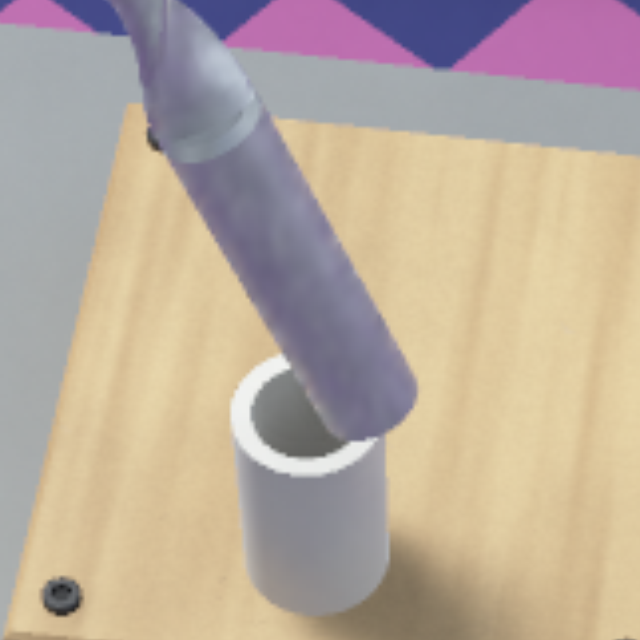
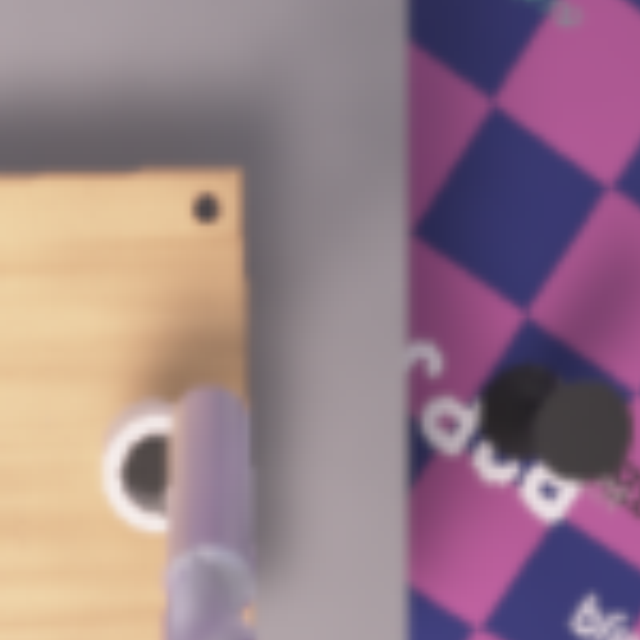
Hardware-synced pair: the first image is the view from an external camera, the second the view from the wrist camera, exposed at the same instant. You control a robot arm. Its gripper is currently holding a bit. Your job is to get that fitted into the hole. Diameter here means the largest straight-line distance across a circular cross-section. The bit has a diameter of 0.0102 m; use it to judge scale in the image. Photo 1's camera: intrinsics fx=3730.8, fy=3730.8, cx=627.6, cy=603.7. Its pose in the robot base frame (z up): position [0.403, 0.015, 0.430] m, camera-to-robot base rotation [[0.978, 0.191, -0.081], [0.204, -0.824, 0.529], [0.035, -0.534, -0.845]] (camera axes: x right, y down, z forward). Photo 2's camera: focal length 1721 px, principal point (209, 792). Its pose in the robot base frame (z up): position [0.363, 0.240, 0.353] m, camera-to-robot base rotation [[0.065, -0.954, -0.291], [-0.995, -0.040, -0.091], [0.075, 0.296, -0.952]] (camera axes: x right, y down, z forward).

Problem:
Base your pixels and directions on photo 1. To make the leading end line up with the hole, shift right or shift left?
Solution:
left
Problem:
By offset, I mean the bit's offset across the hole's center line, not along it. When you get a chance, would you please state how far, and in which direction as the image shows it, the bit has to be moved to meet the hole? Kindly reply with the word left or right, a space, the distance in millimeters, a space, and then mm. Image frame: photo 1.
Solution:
left 6.7 mm
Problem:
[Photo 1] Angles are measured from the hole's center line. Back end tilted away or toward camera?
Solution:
away
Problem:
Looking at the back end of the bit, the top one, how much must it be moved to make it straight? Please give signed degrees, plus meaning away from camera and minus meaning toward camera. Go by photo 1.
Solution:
-9°
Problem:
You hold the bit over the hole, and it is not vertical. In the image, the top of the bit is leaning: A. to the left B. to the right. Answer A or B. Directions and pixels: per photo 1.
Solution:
A
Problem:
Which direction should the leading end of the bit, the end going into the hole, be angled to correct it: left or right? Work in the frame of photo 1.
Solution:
left
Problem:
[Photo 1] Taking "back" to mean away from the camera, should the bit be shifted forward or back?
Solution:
back
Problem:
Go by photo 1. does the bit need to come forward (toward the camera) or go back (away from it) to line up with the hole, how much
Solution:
back, 7.5 mm
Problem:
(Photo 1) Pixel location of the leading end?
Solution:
(374, 408)
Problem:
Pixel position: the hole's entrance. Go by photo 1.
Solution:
(307, 412)
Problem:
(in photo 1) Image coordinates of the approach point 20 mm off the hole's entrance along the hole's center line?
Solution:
(299, 294)
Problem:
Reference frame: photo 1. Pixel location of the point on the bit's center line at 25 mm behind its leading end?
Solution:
(276, 237)
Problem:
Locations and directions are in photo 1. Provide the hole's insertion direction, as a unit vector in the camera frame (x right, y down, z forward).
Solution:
[-0.03, 0.53, 0.84]
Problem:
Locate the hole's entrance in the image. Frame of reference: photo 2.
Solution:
(161, 474)
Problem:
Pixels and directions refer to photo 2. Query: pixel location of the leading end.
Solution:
(209, 419)
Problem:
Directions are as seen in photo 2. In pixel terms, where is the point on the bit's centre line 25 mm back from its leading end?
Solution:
(209, 516)
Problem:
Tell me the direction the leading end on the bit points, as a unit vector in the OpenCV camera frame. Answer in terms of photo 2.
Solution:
[0.00, -0.63, 0.78]
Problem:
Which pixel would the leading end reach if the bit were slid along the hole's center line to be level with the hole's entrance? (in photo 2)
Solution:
(204, 412)
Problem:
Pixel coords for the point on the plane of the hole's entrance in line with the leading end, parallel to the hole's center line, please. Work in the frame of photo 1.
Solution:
(376, 469)
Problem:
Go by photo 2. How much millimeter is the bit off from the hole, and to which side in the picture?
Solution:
5.8 mm to the right
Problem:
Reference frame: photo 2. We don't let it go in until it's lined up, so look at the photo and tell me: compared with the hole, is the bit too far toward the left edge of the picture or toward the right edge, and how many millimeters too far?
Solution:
Toward the right edge, 5.8 mm
